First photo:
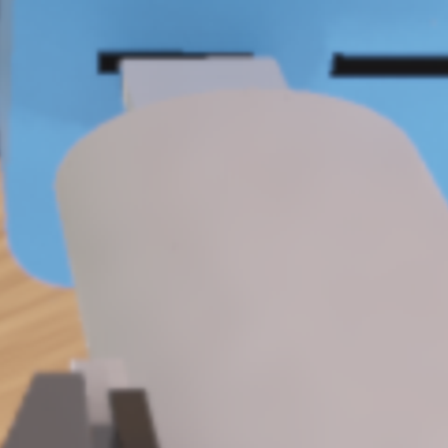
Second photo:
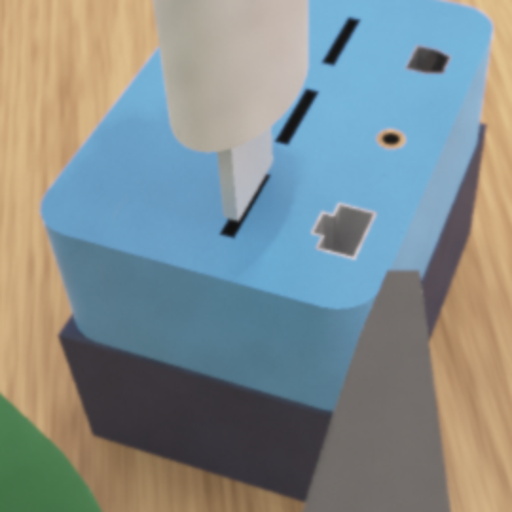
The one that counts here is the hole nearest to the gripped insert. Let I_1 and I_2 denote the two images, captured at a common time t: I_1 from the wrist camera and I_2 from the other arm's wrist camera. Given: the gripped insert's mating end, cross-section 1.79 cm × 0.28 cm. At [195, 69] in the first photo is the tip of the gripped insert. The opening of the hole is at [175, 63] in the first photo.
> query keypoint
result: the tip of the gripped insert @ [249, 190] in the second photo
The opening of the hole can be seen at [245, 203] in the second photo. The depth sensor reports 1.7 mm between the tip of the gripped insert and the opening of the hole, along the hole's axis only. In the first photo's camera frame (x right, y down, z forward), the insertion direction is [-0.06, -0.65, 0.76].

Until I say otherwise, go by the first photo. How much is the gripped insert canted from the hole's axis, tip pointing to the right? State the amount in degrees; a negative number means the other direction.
-2
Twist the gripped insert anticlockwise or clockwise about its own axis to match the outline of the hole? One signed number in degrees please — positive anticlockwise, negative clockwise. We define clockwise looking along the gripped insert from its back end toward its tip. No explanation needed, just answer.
-1
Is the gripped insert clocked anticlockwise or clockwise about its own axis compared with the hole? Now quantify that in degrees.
1 deg anticlockwise
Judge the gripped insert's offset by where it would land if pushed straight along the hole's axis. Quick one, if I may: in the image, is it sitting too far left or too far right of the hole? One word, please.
right
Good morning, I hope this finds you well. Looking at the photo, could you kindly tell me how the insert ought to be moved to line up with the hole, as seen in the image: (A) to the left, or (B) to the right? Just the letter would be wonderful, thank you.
A
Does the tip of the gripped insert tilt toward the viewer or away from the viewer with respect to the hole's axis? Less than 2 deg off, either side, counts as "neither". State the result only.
neither
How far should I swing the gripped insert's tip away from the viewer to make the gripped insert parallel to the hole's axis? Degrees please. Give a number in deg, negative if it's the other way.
1
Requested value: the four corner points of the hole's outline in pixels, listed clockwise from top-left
[98, 50], [254, 52], [251, 76], [96, 75]
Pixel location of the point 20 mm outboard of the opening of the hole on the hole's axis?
[200, 149]
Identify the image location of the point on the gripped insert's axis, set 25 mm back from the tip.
[238, 181]
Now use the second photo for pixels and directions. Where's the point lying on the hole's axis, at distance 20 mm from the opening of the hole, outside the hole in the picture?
[237, 122]
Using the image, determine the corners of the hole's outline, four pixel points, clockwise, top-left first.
[256, 171], [271, 175], [234, 238], [219, 234]
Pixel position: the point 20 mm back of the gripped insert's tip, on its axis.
[243, 105]
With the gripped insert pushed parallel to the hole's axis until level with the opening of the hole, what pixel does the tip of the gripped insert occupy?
[249, 196]
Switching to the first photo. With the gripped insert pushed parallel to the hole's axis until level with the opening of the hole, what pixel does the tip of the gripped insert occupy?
[193, 63]
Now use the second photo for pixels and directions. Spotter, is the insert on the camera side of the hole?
No
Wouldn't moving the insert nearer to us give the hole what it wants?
Yes
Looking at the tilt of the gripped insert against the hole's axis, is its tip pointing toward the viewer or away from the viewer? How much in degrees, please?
2 deg toward
